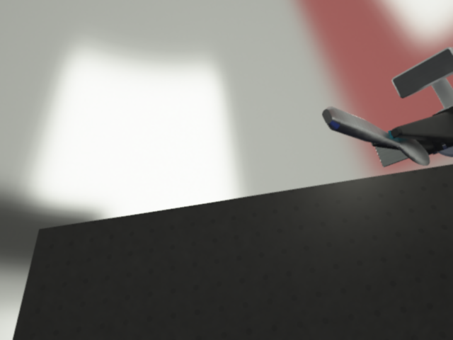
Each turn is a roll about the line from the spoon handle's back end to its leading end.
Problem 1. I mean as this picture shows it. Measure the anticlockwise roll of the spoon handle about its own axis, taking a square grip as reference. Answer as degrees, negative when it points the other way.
13
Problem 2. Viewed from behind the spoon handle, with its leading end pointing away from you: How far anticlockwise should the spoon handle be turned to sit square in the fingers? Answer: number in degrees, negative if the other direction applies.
13
